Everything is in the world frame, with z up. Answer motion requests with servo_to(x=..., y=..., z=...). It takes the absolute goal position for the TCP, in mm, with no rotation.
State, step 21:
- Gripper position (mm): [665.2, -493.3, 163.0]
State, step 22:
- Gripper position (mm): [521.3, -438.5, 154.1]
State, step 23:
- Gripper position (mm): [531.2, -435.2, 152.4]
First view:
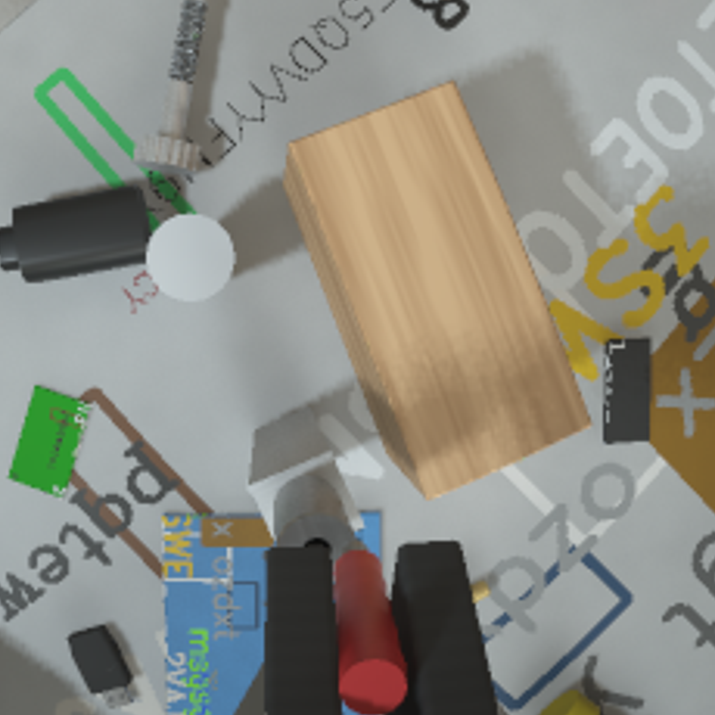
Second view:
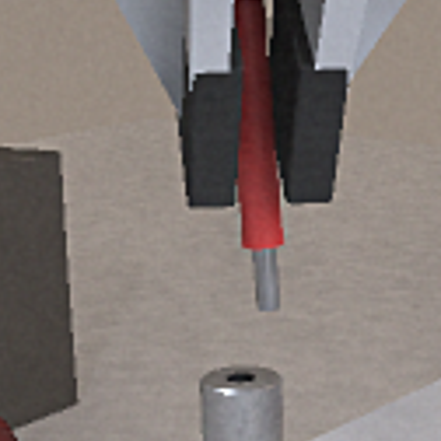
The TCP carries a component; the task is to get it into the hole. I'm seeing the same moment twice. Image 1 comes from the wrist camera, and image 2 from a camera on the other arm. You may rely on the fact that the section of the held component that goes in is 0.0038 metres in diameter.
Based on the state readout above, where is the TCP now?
[531.2, -435.2, 152.4]
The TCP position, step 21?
[665.2, -493.3, 163.0]
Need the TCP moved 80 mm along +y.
servo_to(x=531.2, y=-355.2, z=152.4)
